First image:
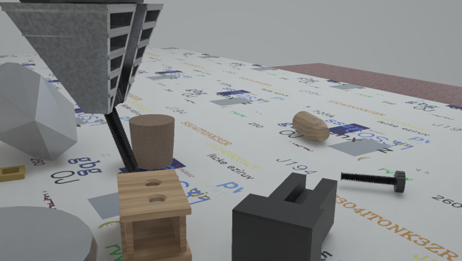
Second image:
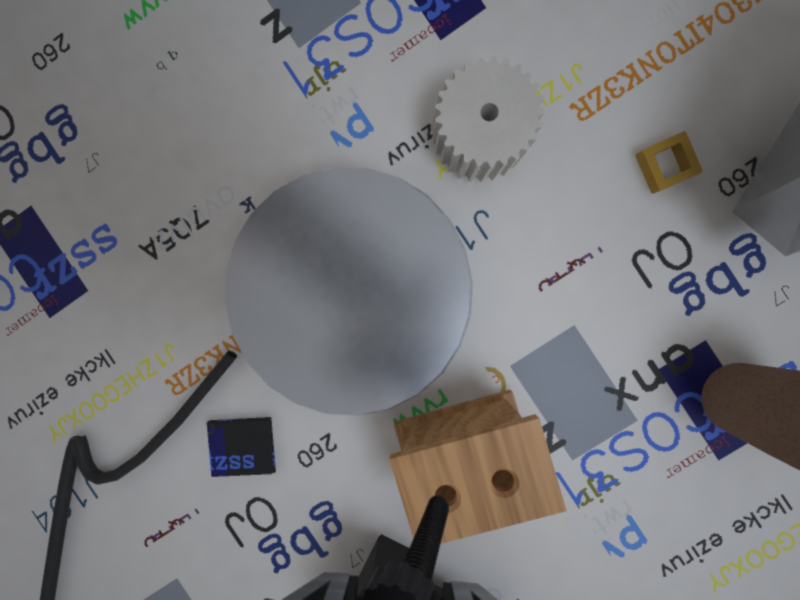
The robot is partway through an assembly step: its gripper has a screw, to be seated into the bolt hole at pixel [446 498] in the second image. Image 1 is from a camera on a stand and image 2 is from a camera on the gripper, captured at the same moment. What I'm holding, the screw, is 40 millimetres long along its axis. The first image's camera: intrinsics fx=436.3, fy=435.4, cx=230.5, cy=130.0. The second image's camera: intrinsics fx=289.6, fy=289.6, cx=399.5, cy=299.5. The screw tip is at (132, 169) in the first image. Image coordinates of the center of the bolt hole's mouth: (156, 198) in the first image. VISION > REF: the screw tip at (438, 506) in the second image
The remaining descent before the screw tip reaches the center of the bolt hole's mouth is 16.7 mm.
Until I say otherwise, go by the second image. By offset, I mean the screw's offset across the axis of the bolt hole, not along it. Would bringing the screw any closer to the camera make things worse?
Yes
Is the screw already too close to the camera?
Yes
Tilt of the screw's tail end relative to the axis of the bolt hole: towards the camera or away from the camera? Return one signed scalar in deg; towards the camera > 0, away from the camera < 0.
14.8
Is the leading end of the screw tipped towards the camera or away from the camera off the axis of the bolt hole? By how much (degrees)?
away, 14.8°
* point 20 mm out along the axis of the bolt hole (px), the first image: (155, 159)
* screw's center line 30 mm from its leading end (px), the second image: (411, 588)
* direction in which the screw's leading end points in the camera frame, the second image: [0.29, 0.19, 0.94]
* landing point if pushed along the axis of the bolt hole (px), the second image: (433, 469)
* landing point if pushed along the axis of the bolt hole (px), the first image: (134, 201)
